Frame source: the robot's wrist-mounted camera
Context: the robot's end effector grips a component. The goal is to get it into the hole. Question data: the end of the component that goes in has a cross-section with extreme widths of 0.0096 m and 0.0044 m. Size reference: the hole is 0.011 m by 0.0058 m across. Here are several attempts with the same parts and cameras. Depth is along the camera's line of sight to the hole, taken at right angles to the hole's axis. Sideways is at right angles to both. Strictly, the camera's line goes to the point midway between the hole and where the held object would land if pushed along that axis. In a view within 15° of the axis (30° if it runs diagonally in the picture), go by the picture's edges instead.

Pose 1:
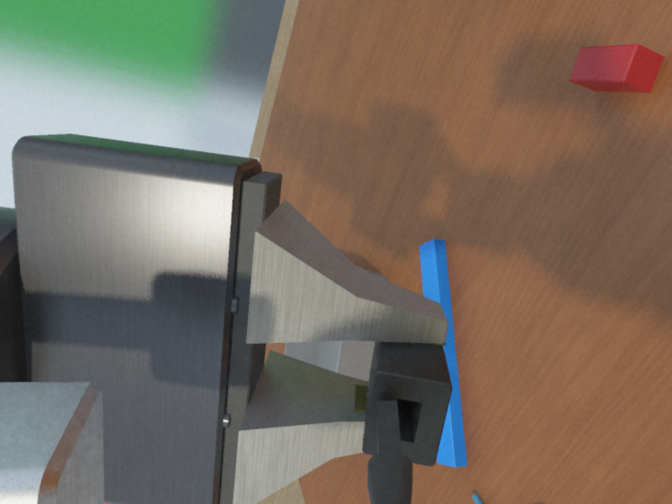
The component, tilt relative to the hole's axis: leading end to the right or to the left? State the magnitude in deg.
3° left

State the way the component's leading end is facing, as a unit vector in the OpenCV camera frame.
[0.08, -0.27, 0.96]

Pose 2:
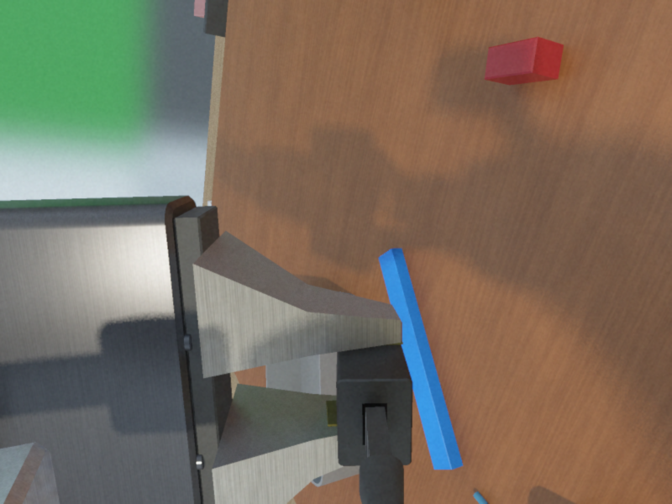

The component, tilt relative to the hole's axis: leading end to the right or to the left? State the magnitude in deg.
0°

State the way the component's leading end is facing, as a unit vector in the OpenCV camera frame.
[0.01, -0.22, 0.98]

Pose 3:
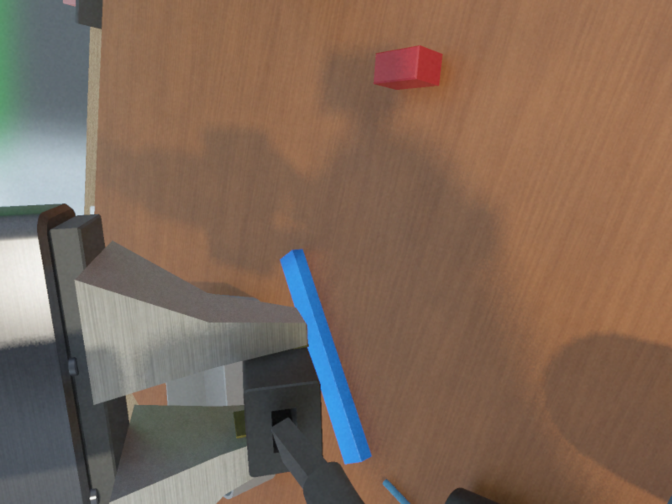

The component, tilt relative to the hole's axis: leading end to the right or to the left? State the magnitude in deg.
19° left

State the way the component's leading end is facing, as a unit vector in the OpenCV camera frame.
[-0.51, -0.19, 0.84]

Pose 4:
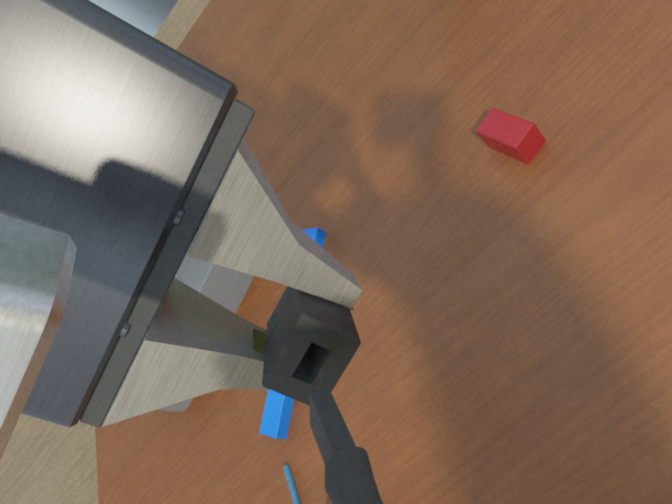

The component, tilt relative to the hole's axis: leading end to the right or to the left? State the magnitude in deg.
11° left

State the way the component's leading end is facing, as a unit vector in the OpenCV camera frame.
[-0.31, -0.39, 0.87]

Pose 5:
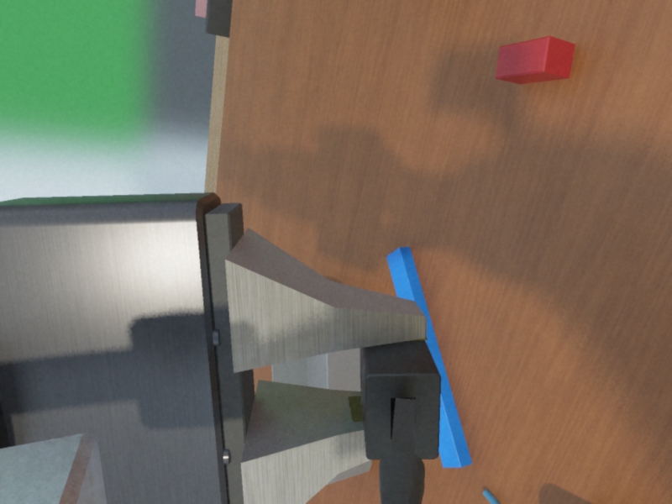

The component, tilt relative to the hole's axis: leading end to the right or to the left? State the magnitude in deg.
10° right

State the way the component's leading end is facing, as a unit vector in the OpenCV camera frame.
[0.18, -0.29, 0.94]

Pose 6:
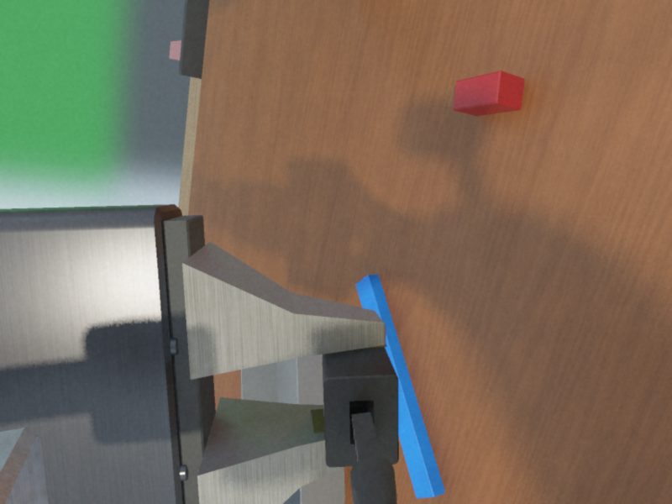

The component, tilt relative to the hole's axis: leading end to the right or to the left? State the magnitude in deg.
0°

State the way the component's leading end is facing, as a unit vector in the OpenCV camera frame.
[-0.05, -0.18, 0.98]

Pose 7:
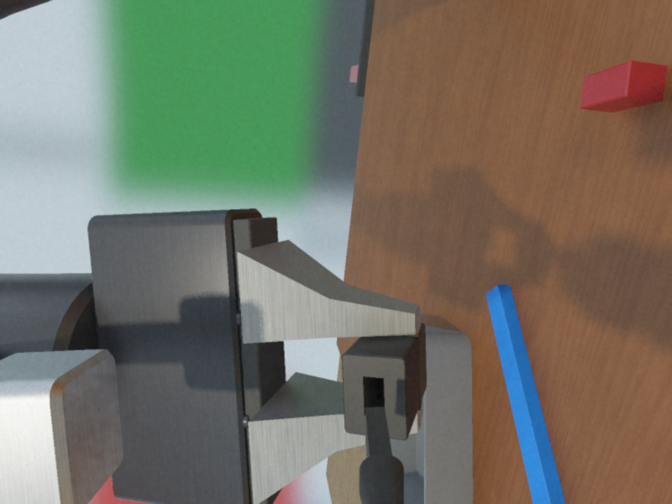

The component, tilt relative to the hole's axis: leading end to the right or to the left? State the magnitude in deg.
19° left

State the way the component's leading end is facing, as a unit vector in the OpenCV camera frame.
[0.01, -0.22, 0.98]

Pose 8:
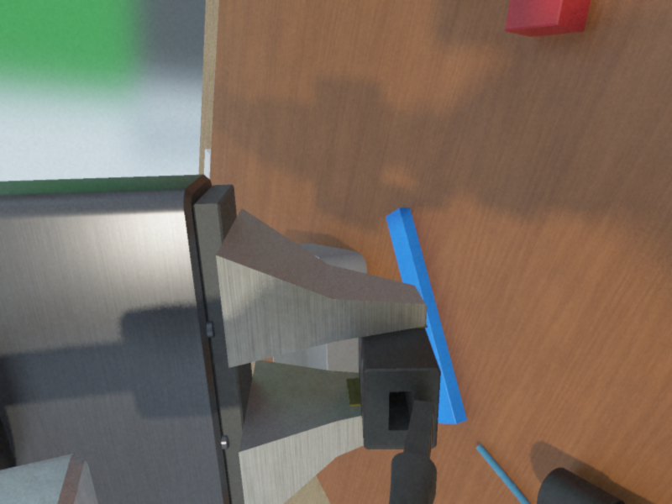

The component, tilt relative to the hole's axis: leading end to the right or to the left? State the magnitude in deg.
15° right

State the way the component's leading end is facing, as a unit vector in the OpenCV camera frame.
[0.28, -0.28, 0.92]
